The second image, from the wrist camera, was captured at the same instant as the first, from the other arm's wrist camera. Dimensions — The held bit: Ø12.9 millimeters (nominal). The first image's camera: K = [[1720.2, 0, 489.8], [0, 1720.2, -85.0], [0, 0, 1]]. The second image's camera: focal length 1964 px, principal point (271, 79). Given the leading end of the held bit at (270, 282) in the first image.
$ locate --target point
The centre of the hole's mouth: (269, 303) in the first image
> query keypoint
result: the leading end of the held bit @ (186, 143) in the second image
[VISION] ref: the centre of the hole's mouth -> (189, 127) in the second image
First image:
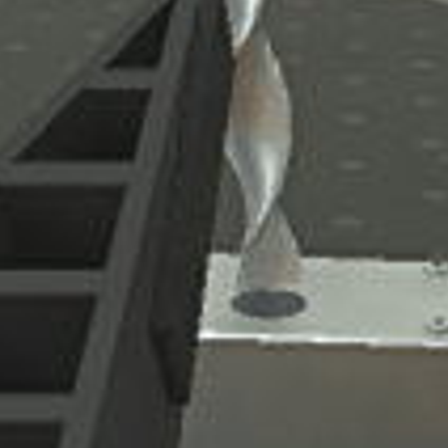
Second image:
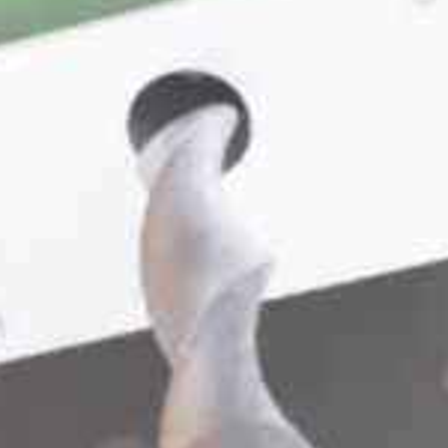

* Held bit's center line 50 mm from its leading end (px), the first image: (244, 5)
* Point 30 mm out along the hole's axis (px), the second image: (169, 267)
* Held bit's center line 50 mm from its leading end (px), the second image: (231, 407)
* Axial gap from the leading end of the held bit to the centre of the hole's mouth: 4 mm
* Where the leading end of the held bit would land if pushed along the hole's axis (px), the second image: (188, 127)
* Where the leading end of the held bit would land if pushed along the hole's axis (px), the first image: (269, 303)
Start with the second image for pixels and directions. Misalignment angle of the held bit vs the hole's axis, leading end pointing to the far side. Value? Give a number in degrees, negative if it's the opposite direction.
1
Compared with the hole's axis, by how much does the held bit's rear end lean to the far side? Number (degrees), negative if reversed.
-1
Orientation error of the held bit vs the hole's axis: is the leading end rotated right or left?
Left
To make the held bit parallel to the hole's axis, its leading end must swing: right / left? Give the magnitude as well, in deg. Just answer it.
Right, 8°
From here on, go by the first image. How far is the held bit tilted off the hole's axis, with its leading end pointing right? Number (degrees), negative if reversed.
8
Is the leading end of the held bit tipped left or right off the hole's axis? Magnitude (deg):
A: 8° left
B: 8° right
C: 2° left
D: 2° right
B
